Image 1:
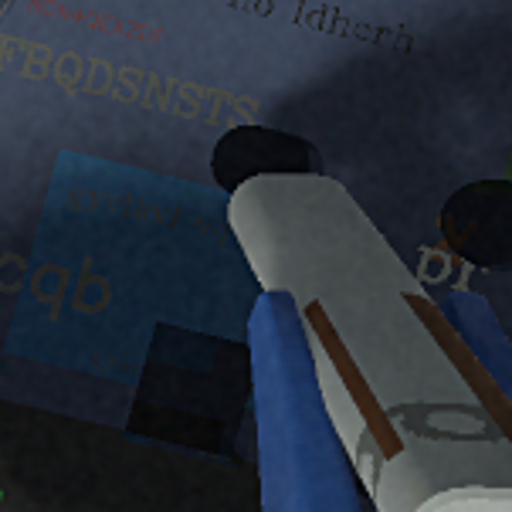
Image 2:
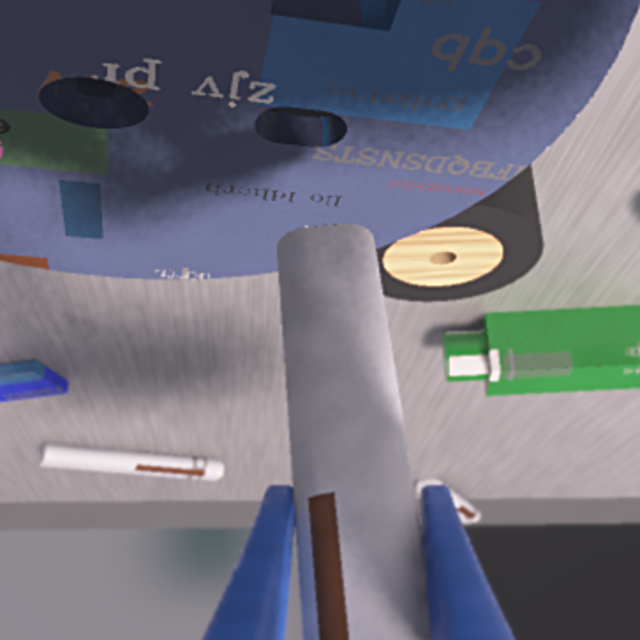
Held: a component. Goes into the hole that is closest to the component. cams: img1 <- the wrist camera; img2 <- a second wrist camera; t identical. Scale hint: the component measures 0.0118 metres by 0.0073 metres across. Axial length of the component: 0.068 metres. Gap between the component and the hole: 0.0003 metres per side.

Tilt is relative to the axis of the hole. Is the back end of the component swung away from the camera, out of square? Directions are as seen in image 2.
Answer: No
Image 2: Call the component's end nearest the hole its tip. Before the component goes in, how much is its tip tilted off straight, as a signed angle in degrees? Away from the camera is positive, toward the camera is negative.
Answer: +11°
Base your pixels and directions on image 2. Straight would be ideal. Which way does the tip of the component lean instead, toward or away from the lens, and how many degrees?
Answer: Away from the lens, 11°
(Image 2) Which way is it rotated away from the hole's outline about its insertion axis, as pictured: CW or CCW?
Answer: CCW
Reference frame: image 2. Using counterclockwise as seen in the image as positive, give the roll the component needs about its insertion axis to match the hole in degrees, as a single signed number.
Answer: -13
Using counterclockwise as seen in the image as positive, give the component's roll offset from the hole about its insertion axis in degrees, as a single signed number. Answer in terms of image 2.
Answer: 13
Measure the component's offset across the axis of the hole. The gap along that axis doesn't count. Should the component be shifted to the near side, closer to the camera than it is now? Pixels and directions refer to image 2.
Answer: No
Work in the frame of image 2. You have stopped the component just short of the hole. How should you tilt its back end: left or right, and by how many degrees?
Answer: Left, 4°
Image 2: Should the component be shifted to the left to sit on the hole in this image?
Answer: Yes
